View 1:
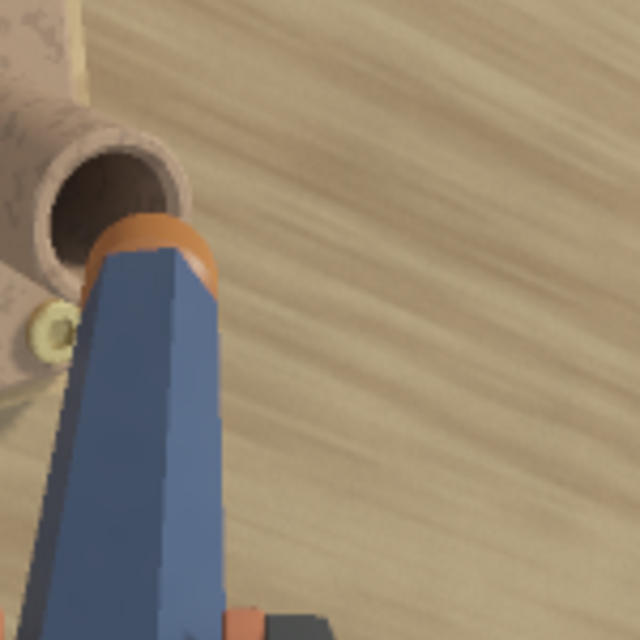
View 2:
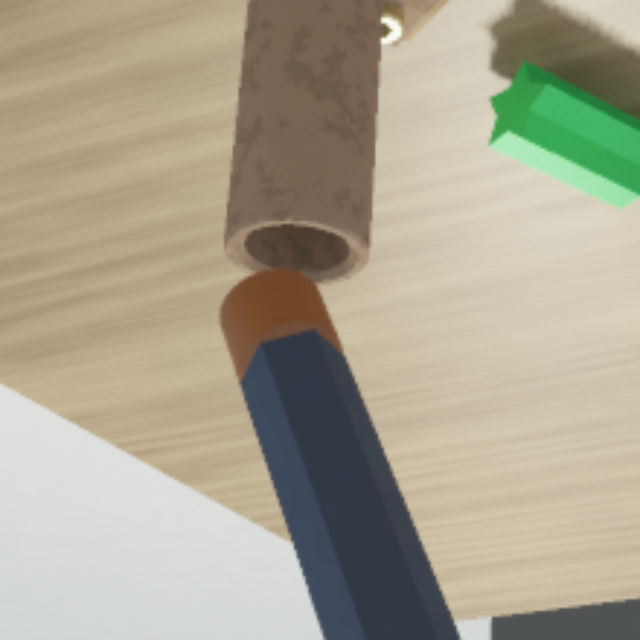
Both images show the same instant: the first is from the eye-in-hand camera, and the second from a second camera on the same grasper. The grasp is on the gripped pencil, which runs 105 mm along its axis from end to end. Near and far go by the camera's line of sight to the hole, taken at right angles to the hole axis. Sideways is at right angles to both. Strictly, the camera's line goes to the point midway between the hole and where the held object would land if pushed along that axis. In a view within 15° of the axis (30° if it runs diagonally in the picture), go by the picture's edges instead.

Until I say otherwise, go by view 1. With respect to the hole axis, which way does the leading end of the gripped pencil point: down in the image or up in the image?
Up

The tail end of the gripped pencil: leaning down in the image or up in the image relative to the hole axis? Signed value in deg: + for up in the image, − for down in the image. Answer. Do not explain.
-13

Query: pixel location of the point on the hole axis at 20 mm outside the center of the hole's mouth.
[233, 284]

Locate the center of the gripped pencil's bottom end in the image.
[151, 276]

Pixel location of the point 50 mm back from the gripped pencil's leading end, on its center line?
[132, 486]

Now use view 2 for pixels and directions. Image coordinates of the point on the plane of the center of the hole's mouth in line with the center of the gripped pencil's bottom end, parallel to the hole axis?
[273, 246]

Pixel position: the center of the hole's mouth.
[296, 254]

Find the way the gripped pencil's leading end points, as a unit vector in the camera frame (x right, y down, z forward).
[-0.36, -0.62, 0.70]

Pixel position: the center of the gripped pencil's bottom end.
[268, 304]

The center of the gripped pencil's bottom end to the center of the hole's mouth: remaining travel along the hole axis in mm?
6.9 mm

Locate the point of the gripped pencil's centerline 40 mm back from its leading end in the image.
[375, 591]

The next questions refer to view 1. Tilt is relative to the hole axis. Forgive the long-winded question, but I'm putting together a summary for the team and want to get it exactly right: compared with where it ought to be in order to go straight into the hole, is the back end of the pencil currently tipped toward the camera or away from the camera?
Toward

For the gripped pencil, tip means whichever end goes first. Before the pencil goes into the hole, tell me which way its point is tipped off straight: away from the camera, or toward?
Away

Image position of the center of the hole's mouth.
[113, 220]

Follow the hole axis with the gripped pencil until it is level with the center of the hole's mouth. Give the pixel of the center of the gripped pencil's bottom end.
[112, 254]

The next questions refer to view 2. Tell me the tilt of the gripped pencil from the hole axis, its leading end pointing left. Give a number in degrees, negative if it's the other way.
+16

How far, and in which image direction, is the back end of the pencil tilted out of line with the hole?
16° to the right

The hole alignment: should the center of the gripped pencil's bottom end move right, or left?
Right
